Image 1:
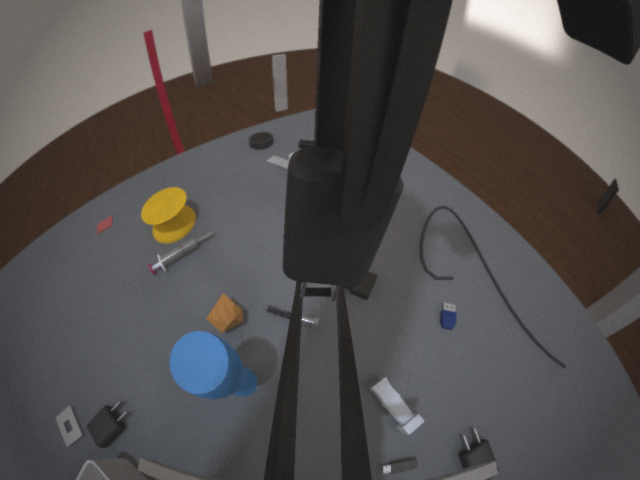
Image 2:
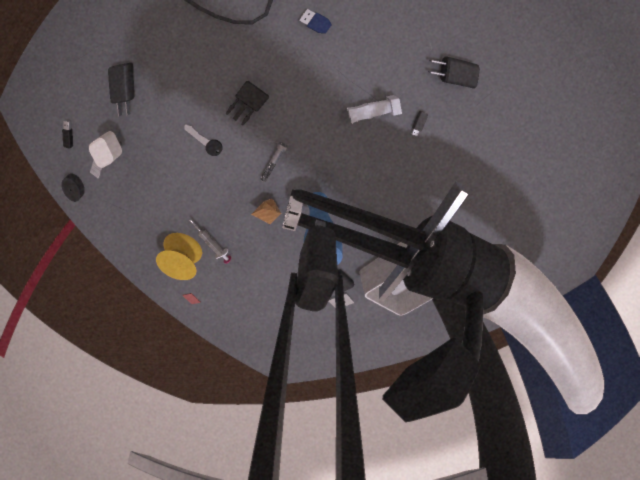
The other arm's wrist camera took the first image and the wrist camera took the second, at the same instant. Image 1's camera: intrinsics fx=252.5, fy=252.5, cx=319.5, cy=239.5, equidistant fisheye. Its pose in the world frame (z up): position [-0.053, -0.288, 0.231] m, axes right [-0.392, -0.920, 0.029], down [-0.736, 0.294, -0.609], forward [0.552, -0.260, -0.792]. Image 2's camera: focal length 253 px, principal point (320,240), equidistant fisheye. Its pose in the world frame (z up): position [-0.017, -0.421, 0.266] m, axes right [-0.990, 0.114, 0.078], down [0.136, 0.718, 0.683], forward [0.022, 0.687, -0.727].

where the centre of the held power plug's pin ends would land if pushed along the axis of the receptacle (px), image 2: (317,228)
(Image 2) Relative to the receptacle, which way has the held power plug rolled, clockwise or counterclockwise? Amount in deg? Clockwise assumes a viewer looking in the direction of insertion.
clockwise, 1 degree
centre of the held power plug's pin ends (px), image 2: (317,229)
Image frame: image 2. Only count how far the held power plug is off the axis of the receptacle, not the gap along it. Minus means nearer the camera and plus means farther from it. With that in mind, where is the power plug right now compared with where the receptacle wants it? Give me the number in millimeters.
+4 mm
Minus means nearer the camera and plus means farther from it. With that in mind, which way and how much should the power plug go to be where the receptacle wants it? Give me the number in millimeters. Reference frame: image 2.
-4 mm
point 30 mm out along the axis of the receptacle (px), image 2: (285,251)
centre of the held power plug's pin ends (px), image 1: (317,293)
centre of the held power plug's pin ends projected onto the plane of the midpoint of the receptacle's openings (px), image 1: (317,294)
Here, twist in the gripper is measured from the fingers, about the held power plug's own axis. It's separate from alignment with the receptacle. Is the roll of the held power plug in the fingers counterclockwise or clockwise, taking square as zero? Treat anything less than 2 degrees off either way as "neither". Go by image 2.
clockwise
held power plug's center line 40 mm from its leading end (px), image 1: (335,221)
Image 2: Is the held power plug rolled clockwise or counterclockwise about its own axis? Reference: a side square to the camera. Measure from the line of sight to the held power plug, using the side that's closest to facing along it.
clockwise
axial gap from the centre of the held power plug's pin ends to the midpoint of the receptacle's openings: 1 mm
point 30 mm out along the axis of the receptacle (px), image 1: (320,210)
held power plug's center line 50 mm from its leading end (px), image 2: (315,280)
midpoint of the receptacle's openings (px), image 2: (291,220)
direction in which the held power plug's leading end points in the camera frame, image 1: [-0.13, 0.70, 0.70]
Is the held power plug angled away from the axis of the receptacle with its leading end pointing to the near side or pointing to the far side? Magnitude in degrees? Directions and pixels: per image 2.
far side, 7 degrees
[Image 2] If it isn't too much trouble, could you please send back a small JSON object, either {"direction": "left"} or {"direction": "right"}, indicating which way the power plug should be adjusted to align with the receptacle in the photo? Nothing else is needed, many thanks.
{"direction": "left"}
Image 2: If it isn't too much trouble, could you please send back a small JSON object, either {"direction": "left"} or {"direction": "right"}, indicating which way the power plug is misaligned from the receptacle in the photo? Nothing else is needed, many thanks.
{"direction": "right"}
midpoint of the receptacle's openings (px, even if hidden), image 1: (319,260)
